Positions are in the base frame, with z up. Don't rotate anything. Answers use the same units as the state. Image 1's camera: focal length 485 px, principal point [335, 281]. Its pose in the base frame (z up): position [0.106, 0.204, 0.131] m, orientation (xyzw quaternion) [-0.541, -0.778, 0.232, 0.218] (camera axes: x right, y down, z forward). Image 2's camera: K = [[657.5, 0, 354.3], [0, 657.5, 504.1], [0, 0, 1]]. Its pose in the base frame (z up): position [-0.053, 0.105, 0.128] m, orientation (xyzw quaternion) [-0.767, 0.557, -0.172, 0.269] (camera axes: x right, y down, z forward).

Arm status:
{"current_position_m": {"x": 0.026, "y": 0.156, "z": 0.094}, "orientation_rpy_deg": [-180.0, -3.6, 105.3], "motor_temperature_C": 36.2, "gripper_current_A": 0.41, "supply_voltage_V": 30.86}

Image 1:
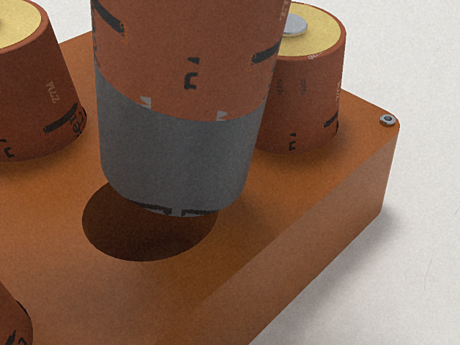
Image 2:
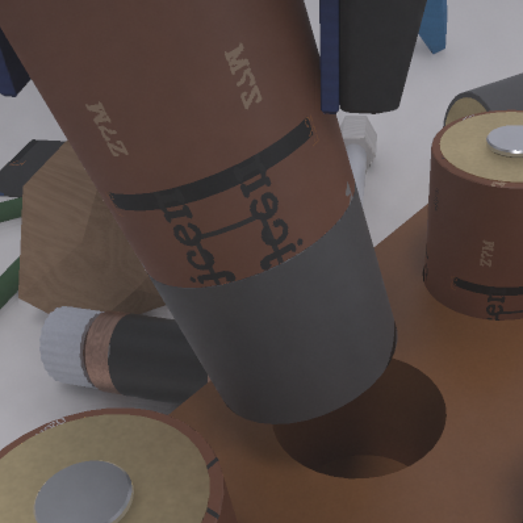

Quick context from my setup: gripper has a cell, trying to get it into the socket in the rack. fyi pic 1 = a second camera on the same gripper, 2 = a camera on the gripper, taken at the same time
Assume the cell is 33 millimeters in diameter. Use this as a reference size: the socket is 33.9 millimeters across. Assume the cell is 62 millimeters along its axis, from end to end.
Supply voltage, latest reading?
30.86 V
